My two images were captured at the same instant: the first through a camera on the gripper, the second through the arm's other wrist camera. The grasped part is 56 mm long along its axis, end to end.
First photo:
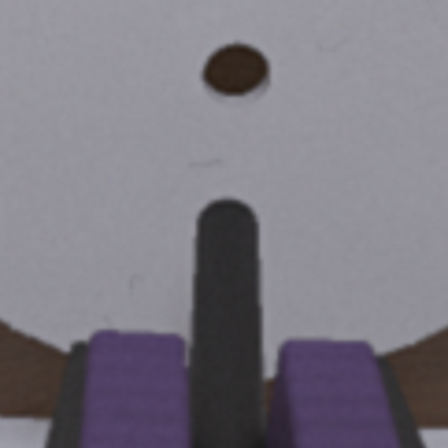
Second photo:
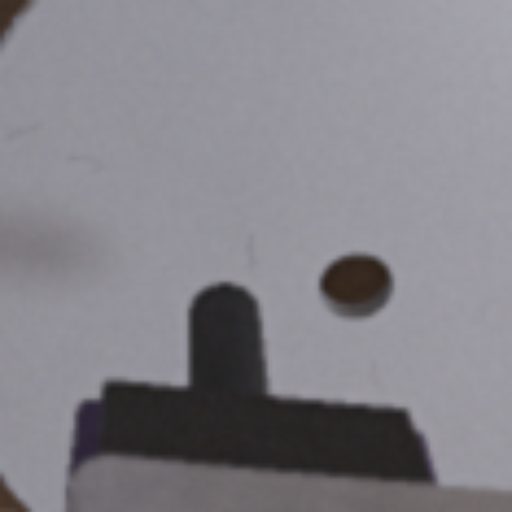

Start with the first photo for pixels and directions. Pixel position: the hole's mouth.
[236, 75]
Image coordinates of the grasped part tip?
[227, 225]
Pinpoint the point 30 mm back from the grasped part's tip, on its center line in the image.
[226, 402]
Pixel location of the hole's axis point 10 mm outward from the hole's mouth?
[244, 114]
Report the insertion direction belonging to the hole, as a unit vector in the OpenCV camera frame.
[0.00, -0.44, 0.90]
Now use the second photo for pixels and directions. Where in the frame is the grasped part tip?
[224, 315]
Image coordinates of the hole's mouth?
[356, 286]
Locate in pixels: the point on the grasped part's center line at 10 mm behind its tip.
[227, 368]
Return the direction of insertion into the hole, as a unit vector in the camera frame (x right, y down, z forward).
[0.04, -0.43, 0.90]
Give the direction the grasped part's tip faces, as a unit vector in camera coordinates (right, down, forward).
[0.03, -0.37, 0.93]
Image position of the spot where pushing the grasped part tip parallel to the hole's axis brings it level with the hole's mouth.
[222, 266]
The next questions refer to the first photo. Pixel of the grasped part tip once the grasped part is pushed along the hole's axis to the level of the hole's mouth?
[221, 184]
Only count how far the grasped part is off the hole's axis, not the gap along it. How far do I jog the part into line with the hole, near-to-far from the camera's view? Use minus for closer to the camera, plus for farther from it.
-13.0 mm
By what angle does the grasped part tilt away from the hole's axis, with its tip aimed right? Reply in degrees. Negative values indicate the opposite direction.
4
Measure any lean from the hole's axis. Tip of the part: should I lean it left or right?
Left.
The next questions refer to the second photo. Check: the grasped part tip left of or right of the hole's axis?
Left
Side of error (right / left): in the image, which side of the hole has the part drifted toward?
Left
